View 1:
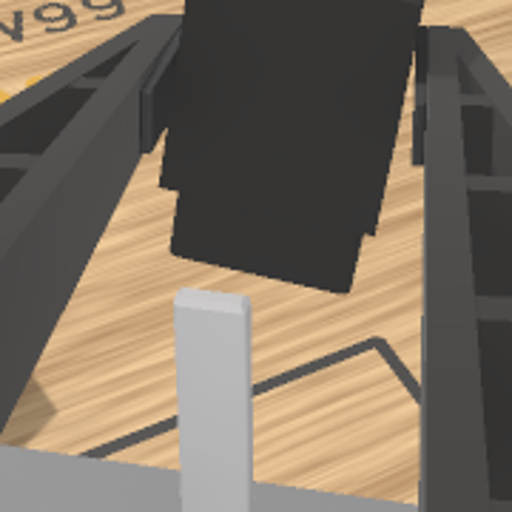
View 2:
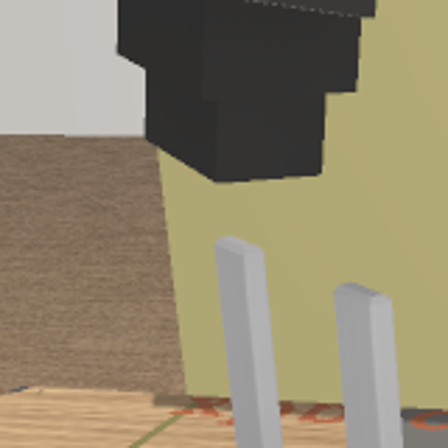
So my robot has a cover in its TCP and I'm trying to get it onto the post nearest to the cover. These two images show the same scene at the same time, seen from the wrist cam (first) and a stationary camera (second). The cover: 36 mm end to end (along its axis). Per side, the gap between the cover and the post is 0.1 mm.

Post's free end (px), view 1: (211, 295)
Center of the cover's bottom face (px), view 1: (270, 238)
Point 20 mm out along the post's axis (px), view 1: (207, 153)
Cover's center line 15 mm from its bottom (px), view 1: (291, 120)
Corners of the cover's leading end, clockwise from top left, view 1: (199, 183), (367, 221), (349, 298), (166, 256)
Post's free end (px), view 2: (238, 241)
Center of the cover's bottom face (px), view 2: (232, 157)
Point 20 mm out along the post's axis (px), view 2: (220, 79)
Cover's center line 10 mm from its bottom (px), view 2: (235, 72)
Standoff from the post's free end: 12.0 mm
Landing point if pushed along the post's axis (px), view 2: (242, 257)
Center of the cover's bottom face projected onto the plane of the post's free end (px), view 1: (271, 323)
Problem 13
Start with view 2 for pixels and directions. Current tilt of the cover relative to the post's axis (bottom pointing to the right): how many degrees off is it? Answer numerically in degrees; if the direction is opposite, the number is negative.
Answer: -8
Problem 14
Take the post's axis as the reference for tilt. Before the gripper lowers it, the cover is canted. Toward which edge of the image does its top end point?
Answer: Right
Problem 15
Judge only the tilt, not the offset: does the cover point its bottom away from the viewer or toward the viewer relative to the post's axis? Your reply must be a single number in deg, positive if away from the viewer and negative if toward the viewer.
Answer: 5
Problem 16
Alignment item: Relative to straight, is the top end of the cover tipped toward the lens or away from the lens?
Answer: The top end is tipped 5° toward the lens.
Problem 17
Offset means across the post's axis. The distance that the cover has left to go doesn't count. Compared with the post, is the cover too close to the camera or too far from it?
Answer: Too close
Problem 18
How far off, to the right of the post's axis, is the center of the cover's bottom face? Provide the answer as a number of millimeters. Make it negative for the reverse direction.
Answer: 0.3
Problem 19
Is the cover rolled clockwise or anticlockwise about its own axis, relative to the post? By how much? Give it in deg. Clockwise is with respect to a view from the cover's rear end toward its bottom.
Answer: 1 degree anticlockwise
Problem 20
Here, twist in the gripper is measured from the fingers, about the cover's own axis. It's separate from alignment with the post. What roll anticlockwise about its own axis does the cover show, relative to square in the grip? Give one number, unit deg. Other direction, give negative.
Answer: -5
